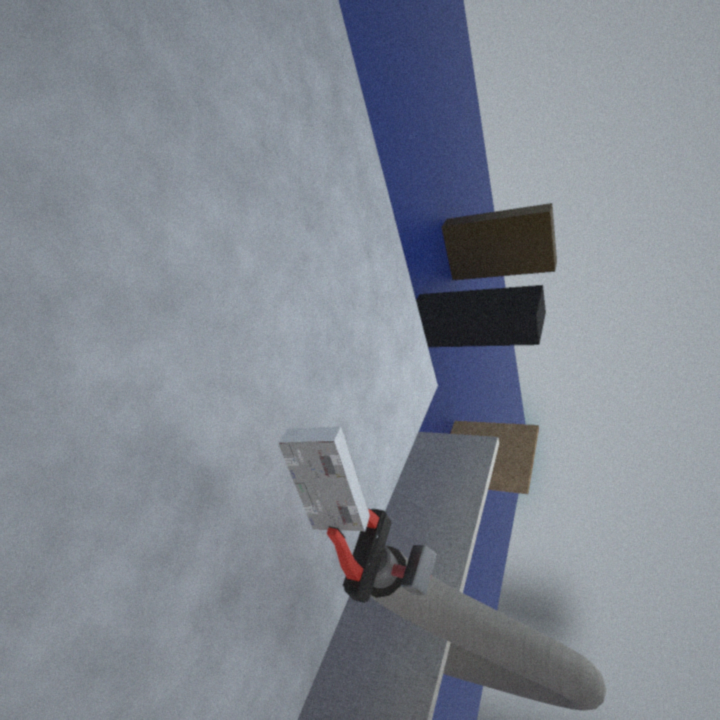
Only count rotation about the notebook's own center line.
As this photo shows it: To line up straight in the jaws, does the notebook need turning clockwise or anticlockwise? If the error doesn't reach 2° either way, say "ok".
clockwise
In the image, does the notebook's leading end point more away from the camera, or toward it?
toward
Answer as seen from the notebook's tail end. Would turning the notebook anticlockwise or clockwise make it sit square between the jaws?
anticlockwise
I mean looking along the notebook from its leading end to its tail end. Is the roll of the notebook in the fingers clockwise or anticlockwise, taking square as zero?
anticlockwise
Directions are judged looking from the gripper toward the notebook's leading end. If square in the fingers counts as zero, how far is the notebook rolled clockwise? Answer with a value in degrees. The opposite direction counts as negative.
+10
